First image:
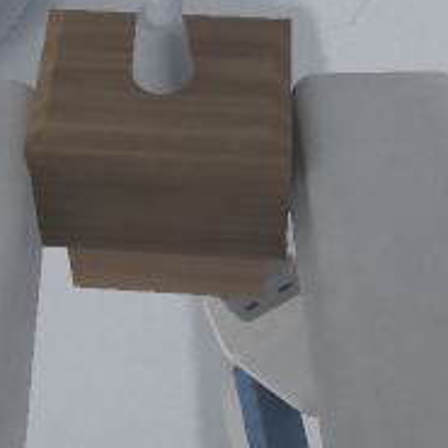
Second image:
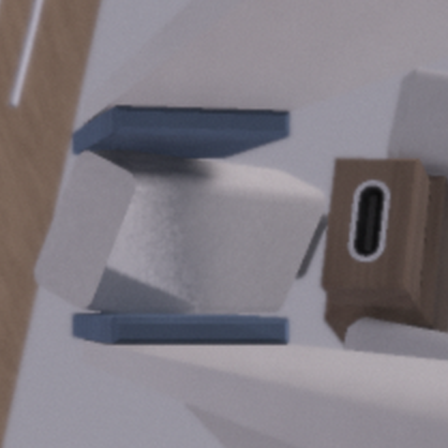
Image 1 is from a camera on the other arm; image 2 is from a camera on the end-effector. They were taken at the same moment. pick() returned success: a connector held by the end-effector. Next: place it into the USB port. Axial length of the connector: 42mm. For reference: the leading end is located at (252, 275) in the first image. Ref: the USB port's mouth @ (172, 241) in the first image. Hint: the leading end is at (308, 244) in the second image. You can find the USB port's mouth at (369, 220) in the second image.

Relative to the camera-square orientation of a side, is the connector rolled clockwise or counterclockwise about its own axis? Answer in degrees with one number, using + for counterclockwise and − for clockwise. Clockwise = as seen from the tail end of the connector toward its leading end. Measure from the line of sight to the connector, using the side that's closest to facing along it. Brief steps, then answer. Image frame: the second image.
Across its leading end, its midline runs from (294, 278) to (323, 209)
Square to the camera, that would run from (306, 281) to (311, 206)
So it's rolled about 21° clockwise
So: -21
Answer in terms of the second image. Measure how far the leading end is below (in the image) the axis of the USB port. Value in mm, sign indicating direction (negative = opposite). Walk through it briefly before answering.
Leading end at (308, 244), USB port at (369, 220)
Gap along the axis ≈ 11.7 mm
Pushed straight in, it lands at (332, 277)
Its miss has a component of 52.2 px down in the image
Scale that way ≈ 8.16 px/mm
Offset = 52.2 / 8.16 = 6.4 mm
So: +6.4
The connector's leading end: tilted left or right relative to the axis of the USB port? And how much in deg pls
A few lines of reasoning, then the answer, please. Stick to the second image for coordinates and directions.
Leading end at (308, 244)
30 mm back along its center line: (157, 234)
If it were straight, that would be at (232, 135)
The difference has a component of 83.5 px left
At about 10.49 px/mm, that's 83.5 / 10.49 = 8.0 mm
Its tail end leans asin(8.0 / 30) = 15° that way, so its leading end points right
So: 15° right
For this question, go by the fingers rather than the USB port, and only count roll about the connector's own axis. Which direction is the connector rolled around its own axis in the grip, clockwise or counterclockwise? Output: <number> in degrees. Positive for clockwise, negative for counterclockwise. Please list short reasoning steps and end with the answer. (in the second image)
Across its leading end, its midline runs from (294, 278) to (323, 209)
Square in the fingers, that would run from (308, 281) to (308, 206)
So it's rolled about 25° clockwise
So: +25
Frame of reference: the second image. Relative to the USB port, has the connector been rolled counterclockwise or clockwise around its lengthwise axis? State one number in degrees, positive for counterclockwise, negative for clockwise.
-25
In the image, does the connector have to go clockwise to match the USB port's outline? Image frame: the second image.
No.
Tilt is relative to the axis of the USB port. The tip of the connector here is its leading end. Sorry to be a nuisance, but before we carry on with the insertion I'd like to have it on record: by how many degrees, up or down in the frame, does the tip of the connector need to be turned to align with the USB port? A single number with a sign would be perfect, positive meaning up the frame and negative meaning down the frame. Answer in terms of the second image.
-15°
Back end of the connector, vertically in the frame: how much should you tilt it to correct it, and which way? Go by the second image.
15°, up
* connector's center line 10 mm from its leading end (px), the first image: (281, 303)
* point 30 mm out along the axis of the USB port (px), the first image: (181, 392)
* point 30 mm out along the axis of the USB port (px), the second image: (309, 116)
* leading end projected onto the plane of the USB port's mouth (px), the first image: (254, 209)
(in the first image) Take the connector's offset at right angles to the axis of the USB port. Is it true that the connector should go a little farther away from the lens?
No
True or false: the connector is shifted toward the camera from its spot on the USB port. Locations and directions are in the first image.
False
